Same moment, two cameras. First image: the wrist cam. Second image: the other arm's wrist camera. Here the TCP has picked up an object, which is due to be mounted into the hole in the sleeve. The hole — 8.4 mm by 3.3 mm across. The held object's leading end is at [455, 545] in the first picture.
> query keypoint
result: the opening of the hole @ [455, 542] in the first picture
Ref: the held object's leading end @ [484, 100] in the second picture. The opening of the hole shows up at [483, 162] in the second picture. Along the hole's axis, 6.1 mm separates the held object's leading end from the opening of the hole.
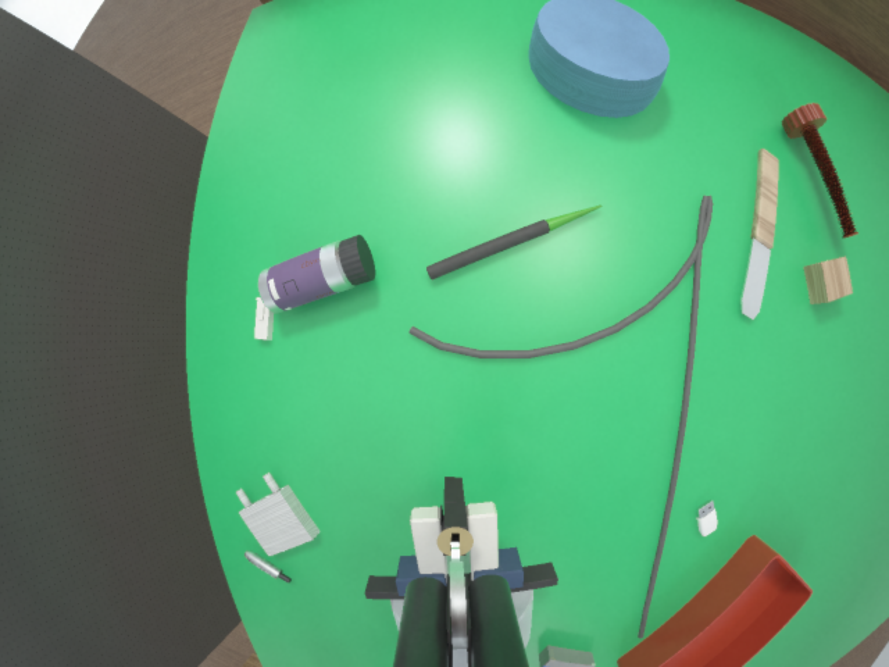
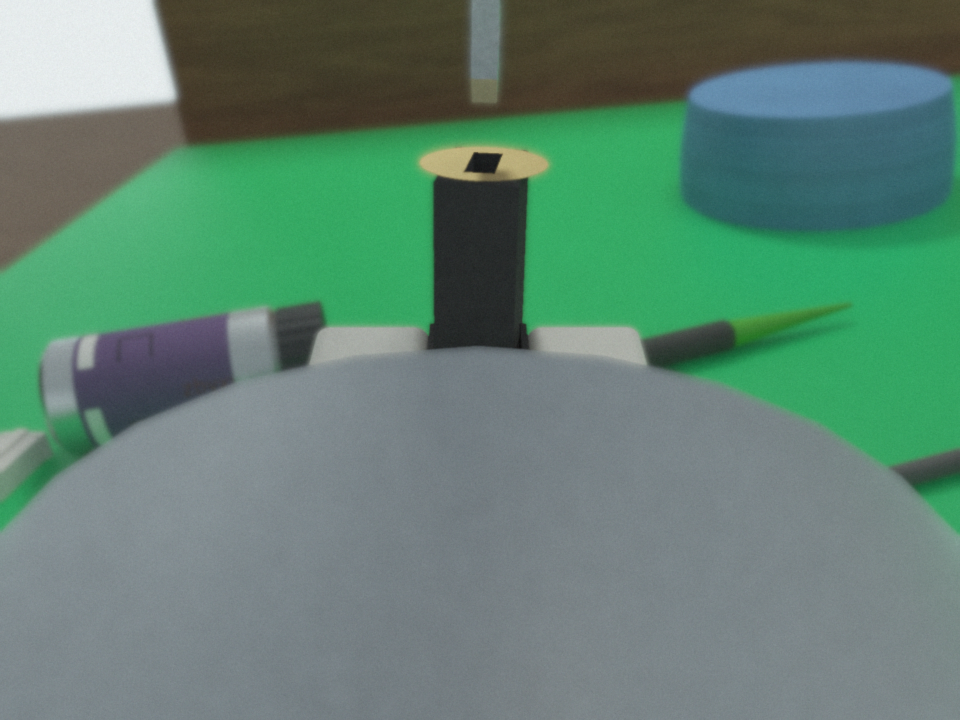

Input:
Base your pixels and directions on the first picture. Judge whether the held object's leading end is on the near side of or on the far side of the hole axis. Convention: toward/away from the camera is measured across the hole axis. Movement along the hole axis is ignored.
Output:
near side
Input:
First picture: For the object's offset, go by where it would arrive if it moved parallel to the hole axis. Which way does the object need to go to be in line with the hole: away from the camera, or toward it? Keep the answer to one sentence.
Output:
It needs to go away from the camera.
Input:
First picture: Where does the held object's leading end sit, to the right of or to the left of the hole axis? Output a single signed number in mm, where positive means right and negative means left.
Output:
-0.1
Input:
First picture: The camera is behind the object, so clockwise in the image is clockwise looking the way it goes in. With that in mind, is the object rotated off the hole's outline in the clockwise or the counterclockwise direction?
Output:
It's rotated off in the counterclockwise direction.
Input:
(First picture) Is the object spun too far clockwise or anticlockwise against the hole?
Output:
anticlockwise
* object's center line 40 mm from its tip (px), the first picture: [458, 621]
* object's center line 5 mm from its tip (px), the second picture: [485, 52]
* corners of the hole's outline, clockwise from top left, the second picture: [473, 152], [503, 153], [494, 174], [463, 172]
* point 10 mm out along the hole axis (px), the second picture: [485, 66]
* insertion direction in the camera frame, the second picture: [-0.01, 0.89, 0.45]
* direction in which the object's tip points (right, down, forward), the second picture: [-0.02, 0.89, 0.46]
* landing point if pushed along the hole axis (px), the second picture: [483, 157]
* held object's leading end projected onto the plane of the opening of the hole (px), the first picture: [454, 536]
